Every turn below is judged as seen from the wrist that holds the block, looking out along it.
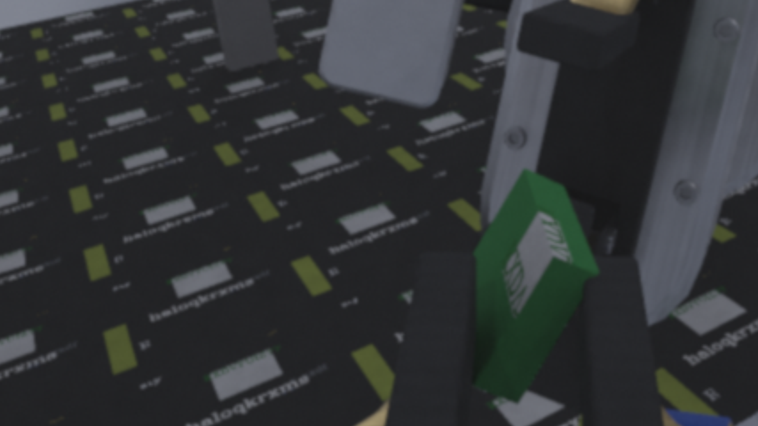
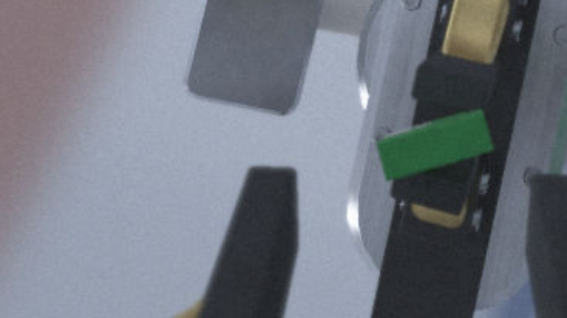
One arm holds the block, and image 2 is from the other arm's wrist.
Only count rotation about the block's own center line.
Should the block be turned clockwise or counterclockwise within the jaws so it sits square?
Counterclockwise

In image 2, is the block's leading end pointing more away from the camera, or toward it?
Toward
